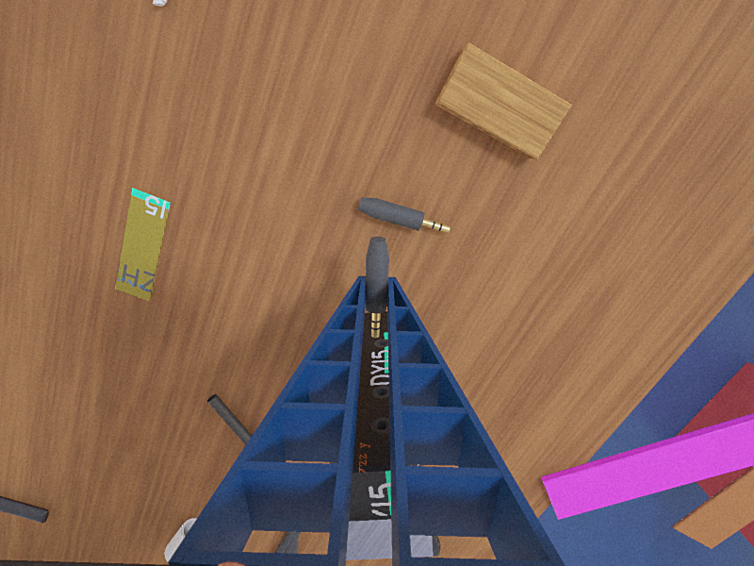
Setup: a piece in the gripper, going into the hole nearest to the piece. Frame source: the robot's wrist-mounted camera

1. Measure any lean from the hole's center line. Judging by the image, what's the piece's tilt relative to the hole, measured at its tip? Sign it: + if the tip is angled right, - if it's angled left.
-7°

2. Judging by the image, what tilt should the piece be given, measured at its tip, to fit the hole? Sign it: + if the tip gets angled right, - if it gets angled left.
7°

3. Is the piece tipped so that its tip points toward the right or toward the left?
Its tip points toward the left.

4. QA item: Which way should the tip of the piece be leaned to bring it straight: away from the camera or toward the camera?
The tip should be leaned 5° toward the camera.

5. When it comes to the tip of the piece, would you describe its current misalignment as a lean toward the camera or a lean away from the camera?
Away

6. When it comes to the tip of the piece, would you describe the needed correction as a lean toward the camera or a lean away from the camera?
Toward

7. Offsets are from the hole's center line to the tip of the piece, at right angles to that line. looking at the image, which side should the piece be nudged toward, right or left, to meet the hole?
right

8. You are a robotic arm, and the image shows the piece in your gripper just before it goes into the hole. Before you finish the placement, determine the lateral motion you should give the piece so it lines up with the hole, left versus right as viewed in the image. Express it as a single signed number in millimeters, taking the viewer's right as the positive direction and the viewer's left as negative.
+2.8 mm

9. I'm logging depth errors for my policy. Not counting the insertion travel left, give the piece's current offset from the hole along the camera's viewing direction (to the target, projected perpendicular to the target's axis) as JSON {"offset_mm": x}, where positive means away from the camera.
{"offset_mm": -4.3}

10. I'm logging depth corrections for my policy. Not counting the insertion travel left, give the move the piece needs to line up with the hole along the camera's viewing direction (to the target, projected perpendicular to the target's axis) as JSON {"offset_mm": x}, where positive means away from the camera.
{"offset_mm": 4.3}

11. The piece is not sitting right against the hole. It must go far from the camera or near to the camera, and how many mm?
Far from the camera, by 4.3 mm.
